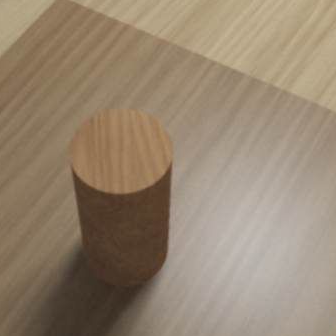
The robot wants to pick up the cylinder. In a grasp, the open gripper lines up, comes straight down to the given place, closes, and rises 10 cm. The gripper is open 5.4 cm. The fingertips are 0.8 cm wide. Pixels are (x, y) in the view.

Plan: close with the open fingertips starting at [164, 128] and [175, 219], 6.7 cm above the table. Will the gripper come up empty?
Yes
